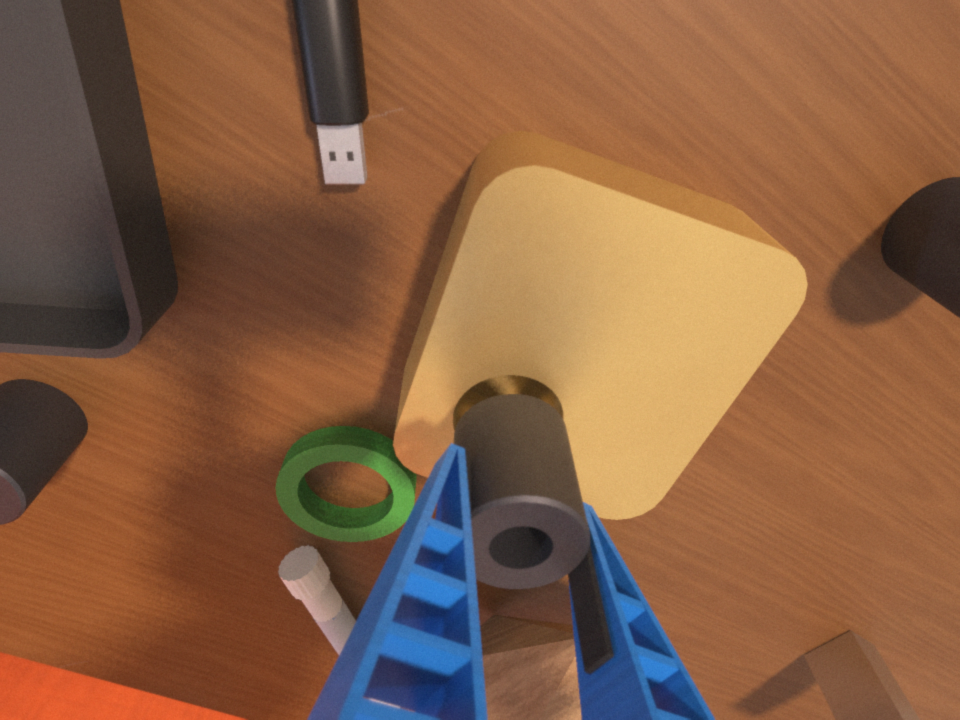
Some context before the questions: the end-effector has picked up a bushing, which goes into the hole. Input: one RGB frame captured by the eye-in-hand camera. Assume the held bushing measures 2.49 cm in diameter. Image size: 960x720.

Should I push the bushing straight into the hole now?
Yes. It's lined up and straight, so push it straight in.
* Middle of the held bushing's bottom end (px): [510, 439]
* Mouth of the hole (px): [508, 420]
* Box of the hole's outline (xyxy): [452, 375, 563, 461]
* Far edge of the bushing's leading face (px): [514, 480]
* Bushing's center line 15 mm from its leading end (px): [515, 489]
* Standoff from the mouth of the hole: 6.8 mm
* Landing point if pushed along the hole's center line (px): [508, 419]
